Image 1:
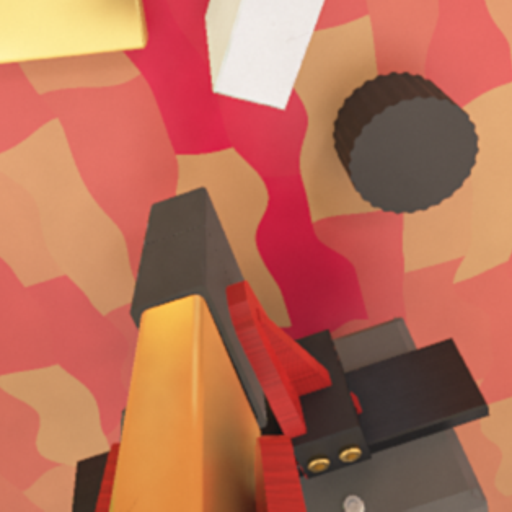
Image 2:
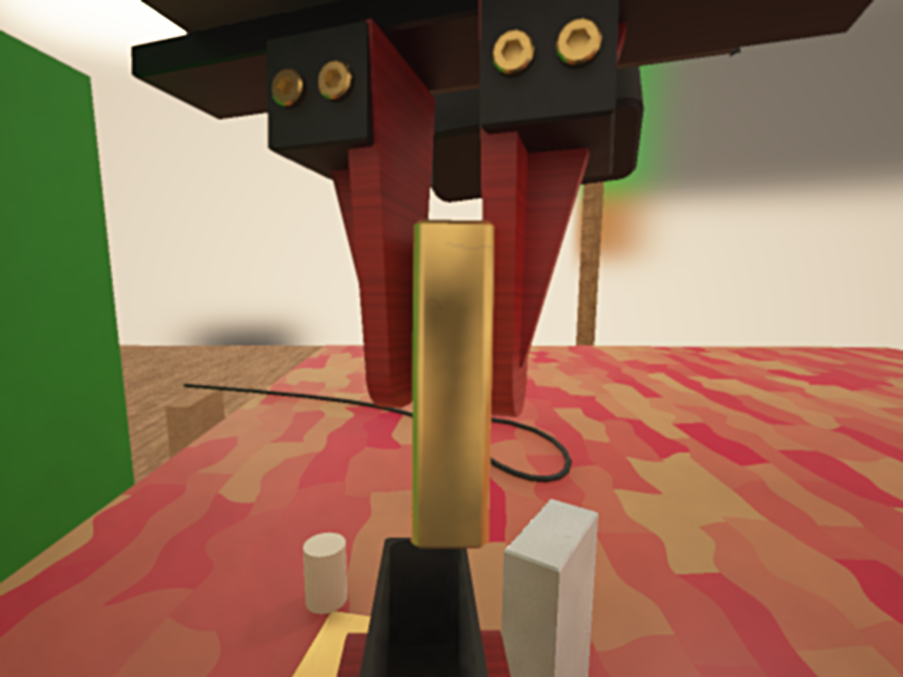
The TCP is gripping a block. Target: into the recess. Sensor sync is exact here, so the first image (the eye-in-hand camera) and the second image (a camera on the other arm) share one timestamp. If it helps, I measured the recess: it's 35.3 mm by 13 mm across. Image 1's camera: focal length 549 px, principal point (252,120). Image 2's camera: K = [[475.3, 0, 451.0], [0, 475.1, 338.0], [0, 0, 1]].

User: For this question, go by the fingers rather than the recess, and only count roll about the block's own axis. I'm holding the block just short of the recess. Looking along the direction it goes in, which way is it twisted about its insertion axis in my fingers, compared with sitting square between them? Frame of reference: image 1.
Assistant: Counterclockwise

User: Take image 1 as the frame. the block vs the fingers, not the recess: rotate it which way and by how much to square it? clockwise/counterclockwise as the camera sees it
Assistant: clockwise, 20°

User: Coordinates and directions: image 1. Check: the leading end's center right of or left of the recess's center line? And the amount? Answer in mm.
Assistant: right, 0.4 mm

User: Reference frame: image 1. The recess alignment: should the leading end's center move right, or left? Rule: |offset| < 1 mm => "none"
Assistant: none

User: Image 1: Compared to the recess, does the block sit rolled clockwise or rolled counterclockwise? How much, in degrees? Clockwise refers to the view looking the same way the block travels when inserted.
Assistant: clockwise, 1°

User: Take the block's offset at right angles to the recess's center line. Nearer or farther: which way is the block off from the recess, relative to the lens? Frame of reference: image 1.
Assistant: Nearer

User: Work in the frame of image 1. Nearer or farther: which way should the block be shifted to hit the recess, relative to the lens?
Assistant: Farther
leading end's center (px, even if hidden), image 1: (203,374)
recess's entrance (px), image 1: (201,371)
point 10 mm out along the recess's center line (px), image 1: (201,412)
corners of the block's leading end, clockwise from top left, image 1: (144,312), (198,294), (257,430), (208,446)
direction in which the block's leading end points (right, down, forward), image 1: [-0.08, -0.33, 0.94]
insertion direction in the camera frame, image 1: [-0.08, -0.33, 0.94]
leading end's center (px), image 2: (447,502)
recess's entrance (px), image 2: (424,595)
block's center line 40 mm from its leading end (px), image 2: (450,266)
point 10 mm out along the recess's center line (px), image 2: (425,531)
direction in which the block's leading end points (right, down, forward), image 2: [-0.01, 1.00, 0.06]
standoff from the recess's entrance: 10.9 mm
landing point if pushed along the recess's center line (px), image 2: (446,564)
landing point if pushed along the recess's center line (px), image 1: (204,331)

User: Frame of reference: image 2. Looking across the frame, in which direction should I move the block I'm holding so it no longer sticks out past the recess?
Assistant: To the left.

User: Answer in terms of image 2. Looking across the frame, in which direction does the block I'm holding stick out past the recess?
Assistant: To the right.
